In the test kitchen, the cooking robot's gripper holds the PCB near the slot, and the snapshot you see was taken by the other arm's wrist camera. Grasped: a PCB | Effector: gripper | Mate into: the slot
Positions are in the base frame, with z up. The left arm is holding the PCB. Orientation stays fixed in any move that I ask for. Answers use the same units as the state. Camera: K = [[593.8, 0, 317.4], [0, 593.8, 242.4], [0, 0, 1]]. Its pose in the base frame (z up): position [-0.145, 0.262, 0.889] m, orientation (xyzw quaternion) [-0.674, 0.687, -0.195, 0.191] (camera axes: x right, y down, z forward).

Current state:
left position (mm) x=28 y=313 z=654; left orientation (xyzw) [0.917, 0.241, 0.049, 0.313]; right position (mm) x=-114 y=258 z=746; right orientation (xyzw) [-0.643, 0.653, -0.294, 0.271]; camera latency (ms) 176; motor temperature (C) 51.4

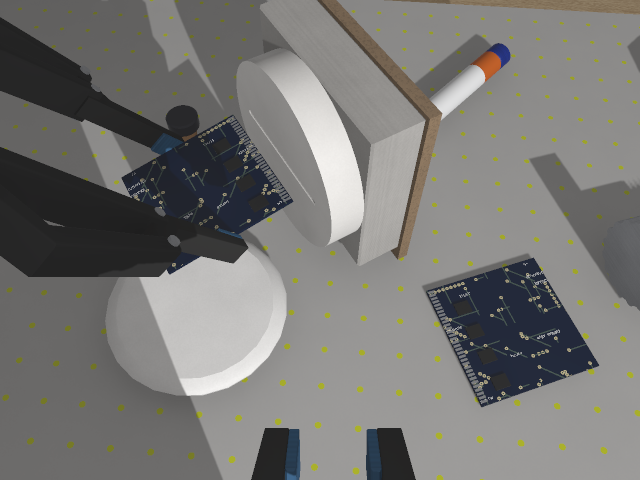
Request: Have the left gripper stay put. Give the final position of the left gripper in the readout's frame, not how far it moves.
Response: x=28 y=313 z=654
